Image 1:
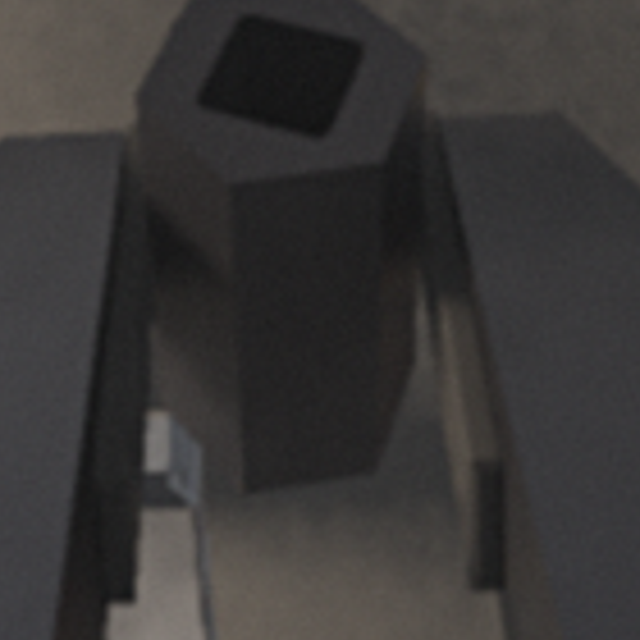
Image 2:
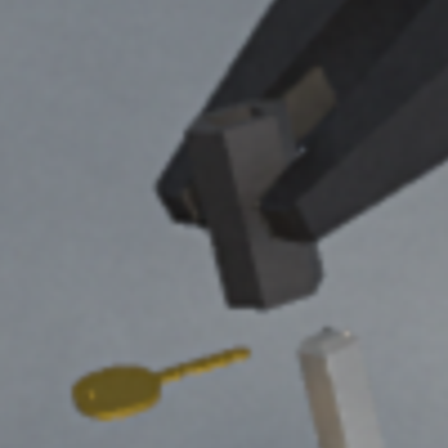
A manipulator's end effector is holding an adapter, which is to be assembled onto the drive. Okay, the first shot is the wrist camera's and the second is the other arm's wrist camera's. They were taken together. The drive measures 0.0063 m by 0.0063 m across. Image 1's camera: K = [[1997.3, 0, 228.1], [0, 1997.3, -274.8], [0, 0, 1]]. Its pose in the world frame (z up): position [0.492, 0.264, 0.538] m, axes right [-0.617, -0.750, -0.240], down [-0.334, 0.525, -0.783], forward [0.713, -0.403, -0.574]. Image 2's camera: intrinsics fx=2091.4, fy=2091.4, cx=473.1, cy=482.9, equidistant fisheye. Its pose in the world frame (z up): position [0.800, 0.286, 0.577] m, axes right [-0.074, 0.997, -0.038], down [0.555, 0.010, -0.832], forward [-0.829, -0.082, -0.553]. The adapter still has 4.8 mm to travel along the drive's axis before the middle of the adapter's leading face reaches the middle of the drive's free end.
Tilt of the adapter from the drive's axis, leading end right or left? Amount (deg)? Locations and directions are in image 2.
Right, 0.2°
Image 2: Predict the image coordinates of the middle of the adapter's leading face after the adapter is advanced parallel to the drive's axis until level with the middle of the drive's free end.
(283, 325)
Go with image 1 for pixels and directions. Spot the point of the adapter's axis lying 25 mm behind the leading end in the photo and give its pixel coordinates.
(282, 74)
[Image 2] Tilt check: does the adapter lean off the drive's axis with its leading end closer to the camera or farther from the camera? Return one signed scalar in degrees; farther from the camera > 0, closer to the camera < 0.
-1.0
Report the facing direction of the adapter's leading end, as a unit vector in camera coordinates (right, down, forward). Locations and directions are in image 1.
[0.03, 0.80, 0.60]
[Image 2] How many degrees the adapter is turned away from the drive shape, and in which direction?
21.7° clockwise
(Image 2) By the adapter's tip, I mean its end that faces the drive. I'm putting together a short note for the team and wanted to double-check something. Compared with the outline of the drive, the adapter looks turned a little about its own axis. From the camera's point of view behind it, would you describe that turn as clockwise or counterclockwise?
Clockwise
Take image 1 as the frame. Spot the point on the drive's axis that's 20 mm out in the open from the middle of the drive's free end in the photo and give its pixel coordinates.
(110, 212)
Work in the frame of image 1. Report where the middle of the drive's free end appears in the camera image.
(138, 444)
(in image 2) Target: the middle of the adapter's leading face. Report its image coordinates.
(276, 292)
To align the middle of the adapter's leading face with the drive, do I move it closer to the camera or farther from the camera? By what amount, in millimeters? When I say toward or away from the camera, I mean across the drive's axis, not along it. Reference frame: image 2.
Closer, 7.0 mm
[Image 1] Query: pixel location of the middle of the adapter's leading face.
(288, 388)
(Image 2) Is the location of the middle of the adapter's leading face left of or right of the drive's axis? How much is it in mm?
Left, 5.2 mm
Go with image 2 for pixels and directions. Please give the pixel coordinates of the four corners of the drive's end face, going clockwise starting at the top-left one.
(298, 339), (327, 324), (352, 329), (324, 345)
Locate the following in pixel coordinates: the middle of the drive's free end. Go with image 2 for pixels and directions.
(325, 334)
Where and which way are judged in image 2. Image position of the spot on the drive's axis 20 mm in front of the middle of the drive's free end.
(294, 193)
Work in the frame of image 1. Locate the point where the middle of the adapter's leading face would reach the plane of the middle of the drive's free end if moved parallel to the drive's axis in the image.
(291, 440)
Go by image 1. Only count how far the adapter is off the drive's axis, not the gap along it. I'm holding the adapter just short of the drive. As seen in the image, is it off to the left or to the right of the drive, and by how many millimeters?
To the right, 8.7 mm
